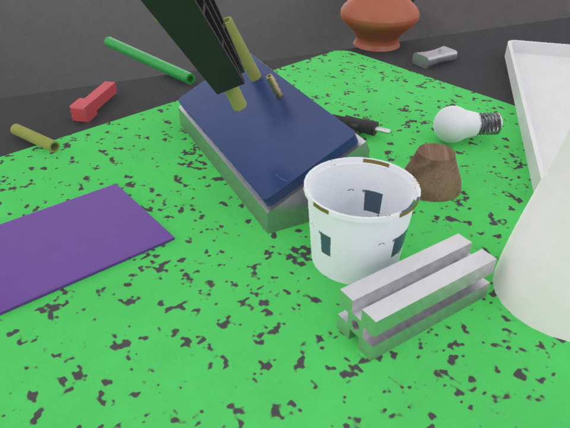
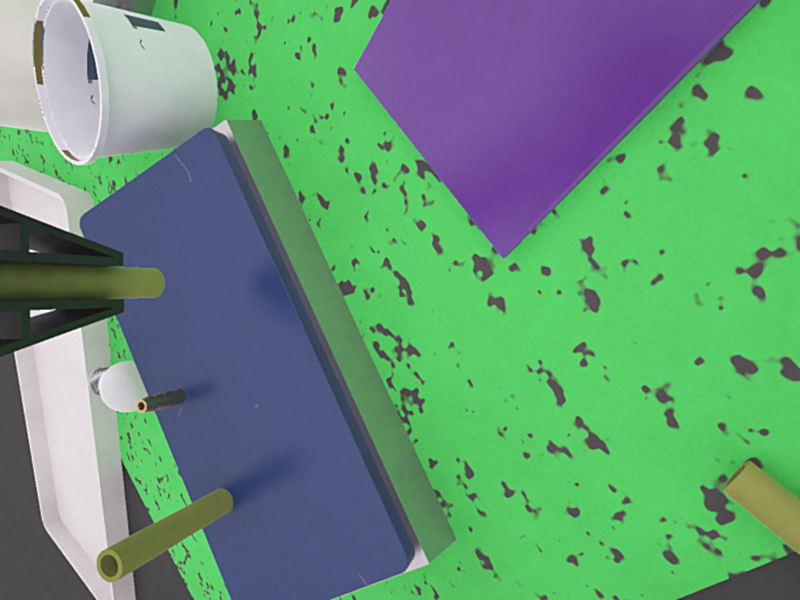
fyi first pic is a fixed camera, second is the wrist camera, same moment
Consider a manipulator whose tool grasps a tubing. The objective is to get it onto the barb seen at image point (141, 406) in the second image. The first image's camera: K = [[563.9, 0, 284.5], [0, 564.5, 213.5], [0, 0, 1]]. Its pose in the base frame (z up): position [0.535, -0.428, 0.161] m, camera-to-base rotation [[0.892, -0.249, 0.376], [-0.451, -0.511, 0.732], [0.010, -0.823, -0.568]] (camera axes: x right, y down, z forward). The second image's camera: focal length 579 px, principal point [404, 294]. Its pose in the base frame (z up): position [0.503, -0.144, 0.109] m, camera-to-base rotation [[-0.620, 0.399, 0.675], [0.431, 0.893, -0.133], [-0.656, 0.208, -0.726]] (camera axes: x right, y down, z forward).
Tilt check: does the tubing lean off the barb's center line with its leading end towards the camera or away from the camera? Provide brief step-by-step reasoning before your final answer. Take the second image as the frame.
If it were straight, the tubing would be seen about 42° from end-on
It's seen about 46° from end-on
Its back end leans 46 - 42 = 4° away from the camera, so its leading end points towards the camera
Answer: towards

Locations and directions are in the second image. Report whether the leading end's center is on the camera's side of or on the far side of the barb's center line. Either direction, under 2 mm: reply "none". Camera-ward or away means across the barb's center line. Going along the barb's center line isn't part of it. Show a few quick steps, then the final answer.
The second image: leading end at [154, 283], barb at [141, 406]
The first image: leading end at [240, 106], barb at [269, 76]
Let g be the gap along the axis, d the offset away from the second image's camera, and s the offset downward in the second image
s ≈ -29.9 mm
In the second image it looks -8.5 mm out along the axis: 0.69 g + 0.72 d + 0.09 s = -8.5
In the first image it looks -19.3 mm across the axis (right is positive): 1.0 d + 0.1 s = -19.3
Solving: g = 8.6 mm, d = -16.3 mm
Answer: camera's side

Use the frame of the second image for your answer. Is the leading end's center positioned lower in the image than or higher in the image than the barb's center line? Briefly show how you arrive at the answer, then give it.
Leading end at [154, 283], barb at [141, 406]
Gap along the axis ≈ 8.7 mm
Pushed straight on, it lands at [179, 283]
Its miss has a component of 116.8 px up in the image
Scale that way ≈ 3.91 px/mm
Offset = 116.8 / 3.91 = 29.9 mm
Answer: higher

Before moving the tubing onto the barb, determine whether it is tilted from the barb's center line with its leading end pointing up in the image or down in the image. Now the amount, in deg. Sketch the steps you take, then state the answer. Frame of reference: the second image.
Leading end at [154, 283]
30 mm back along its center line: [31, 282]
If it were straight, that would be at [39, 281]
The difference has a component of 0.8 px up in the image
At about 5.26 px/mm, that's 0.8 / 5.26 = 0.2 mm
Its back end leans asin(0.2 / 30) = 0° that way
Answer: 0°

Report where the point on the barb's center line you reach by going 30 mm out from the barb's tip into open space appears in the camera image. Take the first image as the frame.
[244, 28]

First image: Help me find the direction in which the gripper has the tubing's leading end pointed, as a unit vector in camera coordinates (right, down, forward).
[0.32, 0.65, 0.69]

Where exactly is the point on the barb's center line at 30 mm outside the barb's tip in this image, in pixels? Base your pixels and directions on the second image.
[35, 433]

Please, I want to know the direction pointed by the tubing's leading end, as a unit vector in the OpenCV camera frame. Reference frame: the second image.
[0.38, -0.01, 0.93]

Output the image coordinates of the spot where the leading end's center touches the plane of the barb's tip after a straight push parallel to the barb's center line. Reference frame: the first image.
[248, 119]

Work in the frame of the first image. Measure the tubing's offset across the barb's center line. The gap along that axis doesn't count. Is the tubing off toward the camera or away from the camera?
toward the camera

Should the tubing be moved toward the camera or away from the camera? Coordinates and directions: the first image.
away from the camera
